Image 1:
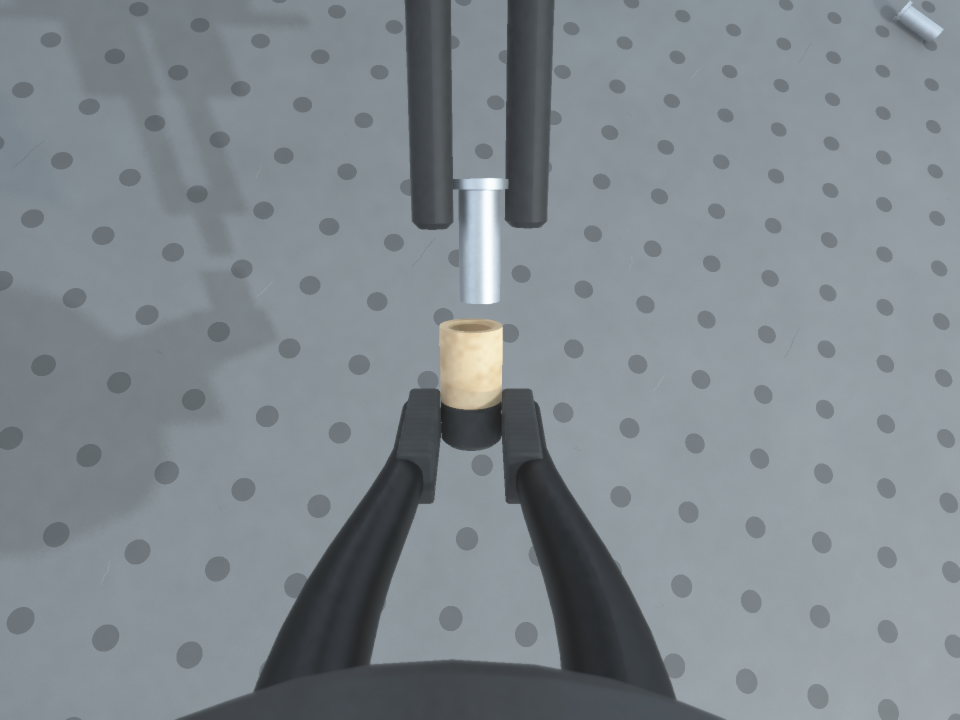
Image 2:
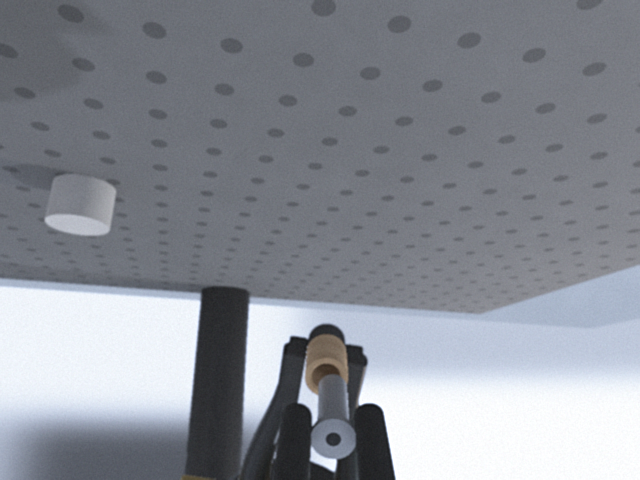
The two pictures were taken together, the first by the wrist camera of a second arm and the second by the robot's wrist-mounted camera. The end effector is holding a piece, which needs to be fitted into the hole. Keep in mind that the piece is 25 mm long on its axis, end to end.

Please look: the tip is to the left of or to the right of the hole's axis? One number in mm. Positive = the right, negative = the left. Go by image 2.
+1.9
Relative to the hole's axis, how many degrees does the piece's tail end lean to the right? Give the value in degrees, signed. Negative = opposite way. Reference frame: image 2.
0
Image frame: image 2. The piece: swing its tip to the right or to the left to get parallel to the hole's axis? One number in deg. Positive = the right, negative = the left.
0
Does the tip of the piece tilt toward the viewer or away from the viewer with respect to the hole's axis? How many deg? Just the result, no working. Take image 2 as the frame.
away, 1 deg
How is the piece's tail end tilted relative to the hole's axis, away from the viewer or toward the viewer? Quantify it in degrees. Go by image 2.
toward, 1 deg
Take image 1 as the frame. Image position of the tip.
[479, 300]
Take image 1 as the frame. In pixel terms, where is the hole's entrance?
[471, 325]
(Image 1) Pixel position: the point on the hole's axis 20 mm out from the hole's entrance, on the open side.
[470, 231]
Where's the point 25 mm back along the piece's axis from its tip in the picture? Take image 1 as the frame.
[479, 178]
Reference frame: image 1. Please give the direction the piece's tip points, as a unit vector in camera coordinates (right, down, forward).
[0.00, 0.96, 0.28]
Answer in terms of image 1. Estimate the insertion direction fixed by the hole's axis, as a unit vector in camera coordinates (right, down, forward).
[0.00, 0.96, 0.29]
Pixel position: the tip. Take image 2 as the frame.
[332, 387]
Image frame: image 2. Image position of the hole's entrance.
[326, 377]
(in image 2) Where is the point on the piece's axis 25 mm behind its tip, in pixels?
[333, 439]
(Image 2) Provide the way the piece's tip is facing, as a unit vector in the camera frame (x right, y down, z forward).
[0.02, -0.23, 0.97]
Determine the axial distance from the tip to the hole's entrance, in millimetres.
5.5 mm
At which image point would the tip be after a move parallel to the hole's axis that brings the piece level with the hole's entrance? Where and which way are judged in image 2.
[332, 377]
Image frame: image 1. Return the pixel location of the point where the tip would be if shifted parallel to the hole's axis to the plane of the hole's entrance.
[479, 325]
